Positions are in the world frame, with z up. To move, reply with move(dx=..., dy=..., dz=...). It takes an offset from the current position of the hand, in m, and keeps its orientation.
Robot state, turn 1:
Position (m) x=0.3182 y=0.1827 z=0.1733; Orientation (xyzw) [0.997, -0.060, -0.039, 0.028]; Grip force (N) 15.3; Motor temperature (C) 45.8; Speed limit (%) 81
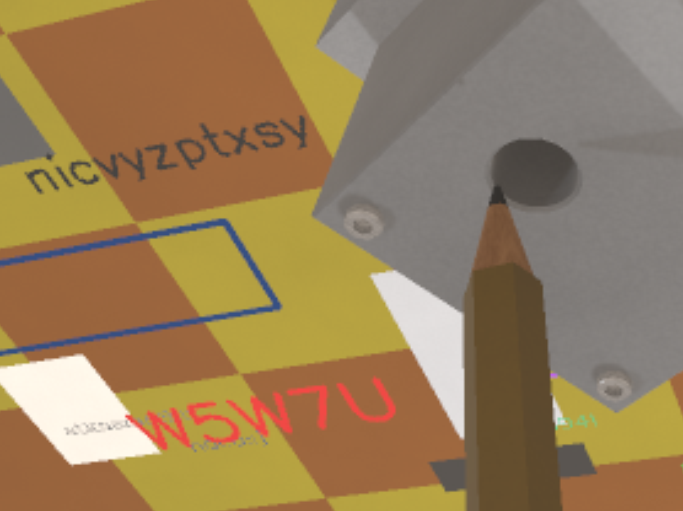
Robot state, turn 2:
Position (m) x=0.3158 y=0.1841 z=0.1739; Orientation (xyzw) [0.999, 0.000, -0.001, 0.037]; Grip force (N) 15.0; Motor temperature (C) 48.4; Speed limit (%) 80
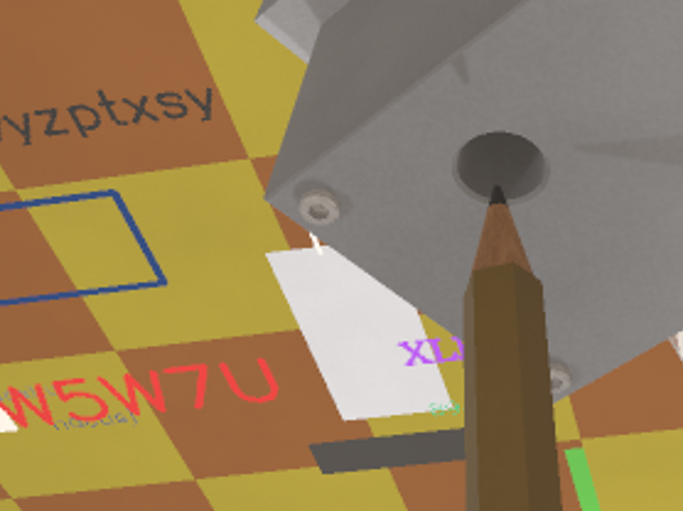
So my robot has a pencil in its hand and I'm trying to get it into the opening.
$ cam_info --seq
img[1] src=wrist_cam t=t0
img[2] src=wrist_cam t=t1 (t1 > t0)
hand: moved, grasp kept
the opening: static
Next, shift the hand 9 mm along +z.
move(dx=0.0000, dy=0.0000, dz=0.0090)
